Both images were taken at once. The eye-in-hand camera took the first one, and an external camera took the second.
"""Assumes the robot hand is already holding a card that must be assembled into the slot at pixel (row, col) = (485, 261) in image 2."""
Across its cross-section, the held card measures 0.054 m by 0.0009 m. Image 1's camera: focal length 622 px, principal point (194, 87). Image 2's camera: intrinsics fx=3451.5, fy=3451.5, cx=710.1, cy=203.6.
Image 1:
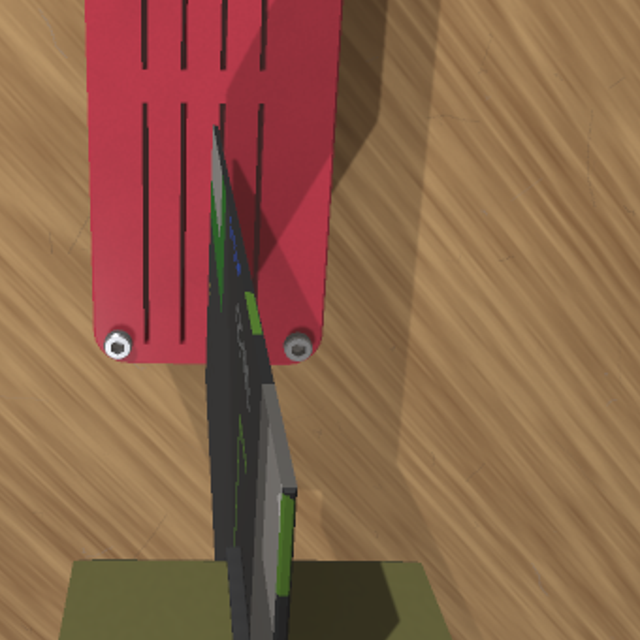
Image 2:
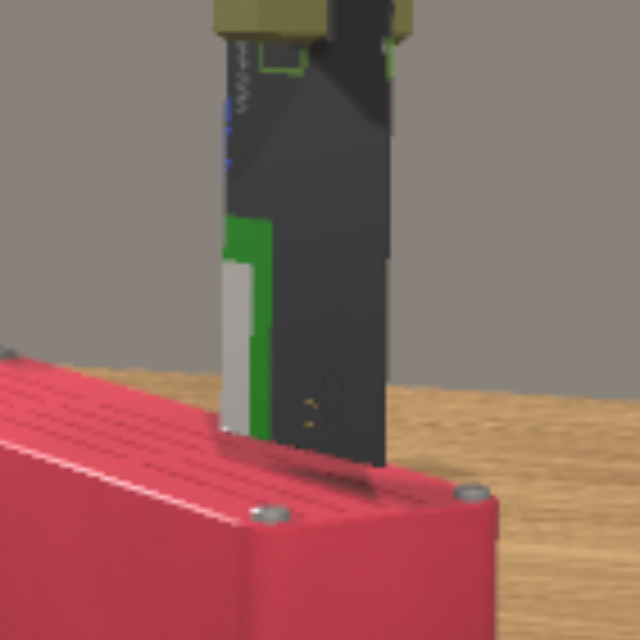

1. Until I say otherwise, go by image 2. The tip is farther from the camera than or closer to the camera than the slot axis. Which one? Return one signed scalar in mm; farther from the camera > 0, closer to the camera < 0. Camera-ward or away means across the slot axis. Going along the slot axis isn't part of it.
1
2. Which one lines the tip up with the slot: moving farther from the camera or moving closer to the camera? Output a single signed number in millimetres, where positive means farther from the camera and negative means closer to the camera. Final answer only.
-1
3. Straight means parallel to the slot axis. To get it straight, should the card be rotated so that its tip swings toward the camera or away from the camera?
Away from the camera
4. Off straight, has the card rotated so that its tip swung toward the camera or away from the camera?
Toward the camera
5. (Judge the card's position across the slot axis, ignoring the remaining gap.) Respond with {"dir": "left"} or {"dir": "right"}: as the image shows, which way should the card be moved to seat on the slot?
{"dir": "left"}
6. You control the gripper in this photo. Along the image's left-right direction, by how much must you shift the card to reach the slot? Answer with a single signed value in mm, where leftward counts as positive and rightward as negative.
+6 mm
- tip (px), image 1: (211, 255)
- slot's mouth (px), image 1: (182, 229)
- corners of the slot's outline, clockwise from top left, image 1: (180, 107), (186, 107), (184, 340), (179, 340)
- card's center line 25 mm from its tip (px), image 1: (217, 325)
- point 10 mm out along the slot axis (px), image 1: (181, 251)
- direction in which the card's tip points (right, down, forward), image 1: [-0.02, -0.18, 0.98]
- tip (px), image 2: (300, 448)
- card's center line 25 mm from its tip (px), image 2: (302, 303)
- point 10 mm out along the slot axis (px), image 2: (262, 427)
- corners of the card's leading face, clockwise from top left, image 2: (224, 431), (228, 431), (380, 467), (376, 467)
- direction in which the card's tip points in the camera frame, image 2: [-0.02, 1.00, 0.06]
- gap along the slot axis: 6 mm
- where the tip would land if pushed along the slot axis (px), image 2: (299, 484)
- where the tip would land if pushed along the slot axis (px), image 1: (210, 241)
